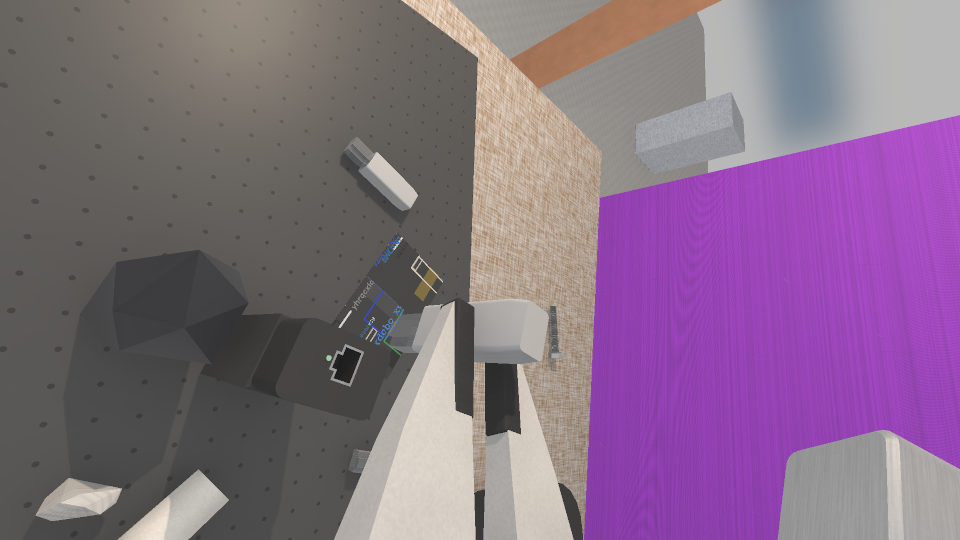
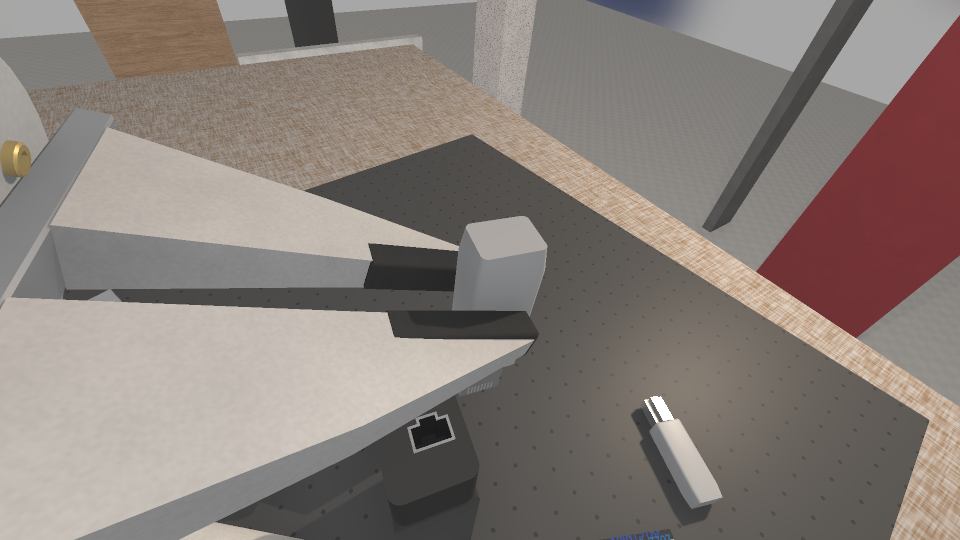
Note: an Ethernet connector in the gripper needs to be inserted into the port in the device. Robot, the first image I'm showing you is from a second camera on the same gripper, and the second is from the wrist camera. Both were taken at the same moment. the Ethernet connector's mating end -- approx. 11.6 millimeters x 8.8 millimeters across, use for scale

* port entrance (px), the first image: [347, 365]
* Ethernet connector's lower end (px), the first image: [401, 333]
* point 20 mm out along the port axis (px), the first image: [376, 369]
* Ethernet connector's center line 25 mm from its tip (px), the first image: [451, 332]
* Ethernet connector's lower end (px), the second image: [474, 381]
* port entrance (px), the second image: [431, 433]
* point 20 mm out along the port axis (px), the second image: [430, 404]
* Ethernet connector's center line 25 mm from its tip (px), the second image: [485, 331]
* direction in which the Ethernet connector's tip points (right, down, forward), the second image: [-0.12, 0.69, 0.71]
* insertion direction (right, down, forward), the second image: [-0.07, 0.70, 0.71]
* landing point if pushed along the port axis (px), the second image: [470, 421]
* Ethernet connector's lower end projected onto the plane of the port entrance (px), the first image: [361, 332]
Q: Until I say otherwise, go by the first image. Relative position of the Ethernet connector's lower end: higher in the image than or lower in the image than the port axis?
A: higher
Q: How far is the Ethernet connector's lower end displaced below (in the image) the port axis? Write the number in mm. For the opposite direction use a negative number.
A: -12.9
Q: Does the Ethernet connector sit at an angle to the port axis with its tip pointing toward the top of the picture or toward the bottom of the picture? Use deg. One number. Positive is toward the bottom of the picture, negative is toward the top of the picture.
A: 2
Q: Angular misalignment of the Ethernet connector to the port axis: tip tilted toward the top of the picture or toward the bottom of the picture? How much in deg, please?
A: 2 degrees down
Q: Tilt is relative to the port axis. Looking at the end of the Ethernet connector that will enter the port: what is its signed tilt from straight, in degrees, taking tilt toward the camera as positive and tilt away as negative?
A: 2°
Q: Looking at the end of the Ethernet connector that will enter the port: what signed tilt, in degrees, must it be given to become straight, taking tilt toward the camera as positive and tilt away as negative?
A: -2°
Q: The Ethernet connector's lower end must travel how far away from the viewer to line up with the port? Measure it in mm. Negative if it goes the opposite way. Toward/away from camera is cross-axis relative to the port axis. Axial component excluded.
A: -4.0
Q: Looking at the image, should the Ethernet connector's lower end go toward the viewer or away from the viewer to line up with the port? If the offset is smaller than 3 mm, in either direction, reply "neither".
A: toward
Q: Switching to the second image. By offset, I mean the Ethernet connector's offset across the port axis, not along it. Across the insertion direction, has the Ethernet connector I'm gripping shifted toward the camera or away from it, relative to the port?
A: It has shifted away from the camera.
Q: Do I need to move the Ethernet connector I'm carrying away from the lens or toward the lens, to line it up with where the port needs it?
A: I need to move it toward the lens.
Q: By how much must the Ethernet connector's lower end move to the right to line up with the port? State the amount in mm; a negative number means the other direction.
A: -12.8
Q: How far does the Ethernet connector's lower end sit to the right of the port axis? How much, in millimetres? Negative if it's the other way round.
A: 12.8
